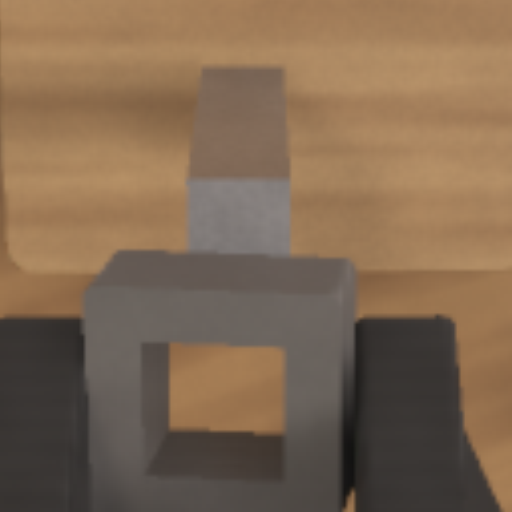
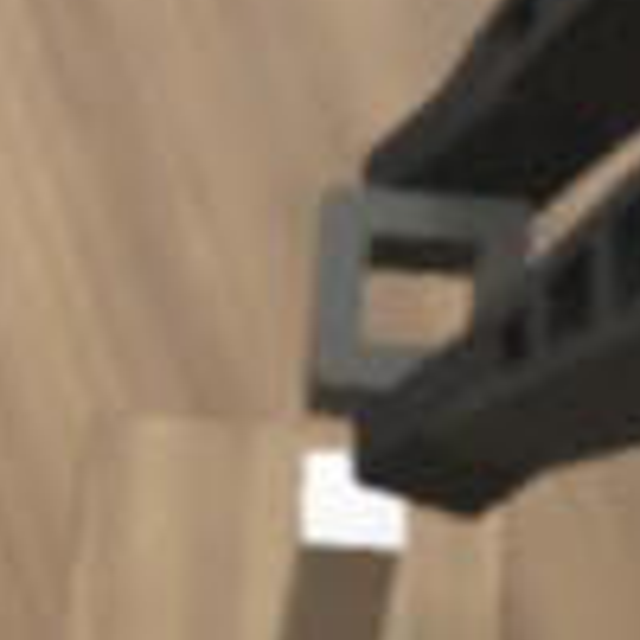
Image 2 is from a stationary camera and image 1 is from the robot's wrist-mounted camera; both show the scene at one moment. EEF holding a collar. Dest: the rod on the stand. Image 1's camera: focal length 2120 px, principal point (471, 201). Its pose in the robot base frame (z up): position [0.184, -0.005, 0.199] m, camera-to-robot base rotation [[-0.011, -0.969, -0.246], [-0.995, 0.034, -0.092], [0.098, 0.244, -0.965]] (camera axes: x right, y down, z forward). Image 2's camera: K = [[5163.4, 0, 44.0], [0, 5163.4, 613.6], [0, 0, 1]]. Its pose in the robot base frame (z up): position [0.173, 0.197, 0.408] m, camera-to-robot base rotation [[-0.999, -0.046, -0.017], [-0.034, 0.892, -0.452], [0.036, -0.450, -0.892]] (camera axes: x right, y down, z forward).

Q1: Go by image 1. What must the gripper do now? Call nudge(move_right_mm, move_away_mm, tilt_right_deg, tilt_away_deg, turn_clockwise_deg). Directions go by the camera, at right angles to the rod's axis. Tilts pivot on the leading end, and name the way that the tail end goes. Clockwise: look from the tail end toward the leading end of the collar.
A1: nudge(-0.1, -1.8, 10, -2, 0)
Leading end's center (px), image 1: (235, 368)
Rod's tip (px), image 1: (239, 230)
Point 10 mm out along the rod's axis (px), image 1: (237, 265)
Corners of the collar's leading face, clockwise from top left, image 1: (112, 247), (356, 257), (355, 486), (119, 475)
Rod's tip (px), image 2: (354, 500)
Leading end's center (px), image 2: (410, 328)
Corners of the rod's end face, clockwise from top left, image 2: (307, 453), (404, 460), (401, 547), (303, 540)
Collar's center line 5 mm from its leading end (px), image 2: (418, 305)
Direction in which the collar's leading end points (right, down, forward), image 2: [-0.05, 0.29, 0.95]
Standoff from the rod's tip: 28.2 mm
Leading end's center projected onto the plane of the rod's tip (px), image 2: (376, 501)
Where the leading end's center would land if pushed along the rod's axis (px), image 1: (239, 252)

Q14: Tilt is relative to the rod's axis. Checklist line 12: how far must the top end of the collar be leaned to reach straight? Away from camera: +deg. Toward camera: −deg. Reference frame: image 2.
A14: 9°
